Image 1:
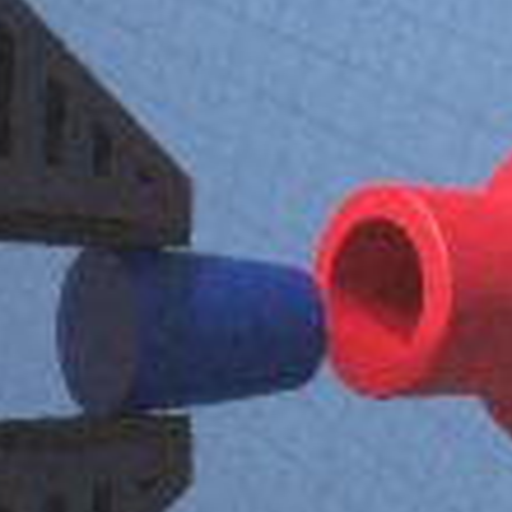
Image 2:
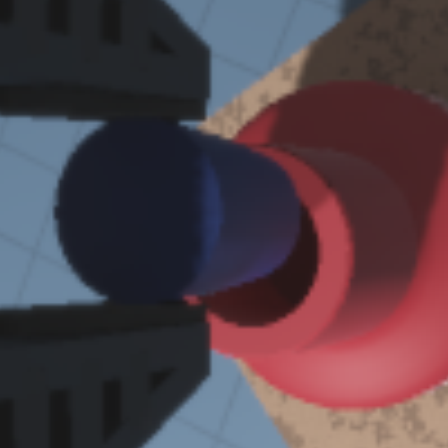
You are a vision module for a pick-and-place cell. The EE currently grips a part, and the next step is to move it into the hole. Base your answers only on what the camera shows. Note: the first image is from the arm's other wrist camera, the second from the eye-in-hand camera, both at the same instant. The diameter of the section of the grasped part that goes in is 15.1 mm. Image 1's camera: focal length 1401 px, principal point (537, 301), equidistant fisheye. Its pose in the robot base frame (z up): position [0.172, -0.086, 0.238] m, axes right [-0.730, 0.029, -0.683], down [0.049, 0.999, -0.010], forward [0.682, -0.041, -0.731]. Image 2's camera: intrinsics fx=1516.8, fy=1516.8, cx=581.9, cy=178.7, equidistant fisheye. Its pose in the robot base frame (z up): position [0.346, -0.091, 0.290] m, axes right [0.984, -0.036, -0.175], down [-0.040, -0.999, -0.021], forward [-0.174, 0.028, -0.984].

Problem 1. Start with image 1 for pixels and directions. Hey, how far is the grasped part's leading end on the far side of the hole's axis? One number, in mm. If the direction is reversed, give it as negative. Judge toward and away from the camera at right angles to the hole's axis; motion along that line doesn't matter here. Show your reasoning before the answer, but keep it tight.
Image 1: tip at (289, 327), hole at (373, 291)
Image 2: tip at (240, 214), hole at (249, 251)
Let g be the gap along the axis, d the offset away from image 1's camera, and s the offset downward in image 1
s ≈ 3.9 mm
In image 1 it looks 8.6 mm out along the axis: 0.76 g + 0.65 d - 0.01 s = 8.6
In image 2 it looks 0.6 mm out along the axis: 0.39 g - 0.92 d - 0.08 s = 0.6
Solving: g = 9.0 mm, d = 2.8 mm
Answer: 2.8
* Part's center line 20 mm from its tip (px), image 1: (120, 331)
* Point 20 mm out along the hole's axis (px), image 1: (215, 288)
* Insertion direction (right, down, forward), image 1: [0.68, 0.01, 0.73]
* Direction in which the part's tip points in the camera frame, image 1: [0.68, -0.01, 0.73]
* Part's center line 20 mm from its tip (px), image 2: (150, 211)
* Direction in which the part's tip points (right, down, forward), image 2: [0.18, 0.04, 0.98]
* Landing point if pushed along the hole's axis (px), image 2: (274, 214)
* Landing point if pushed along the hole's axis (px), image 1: (356, 327)
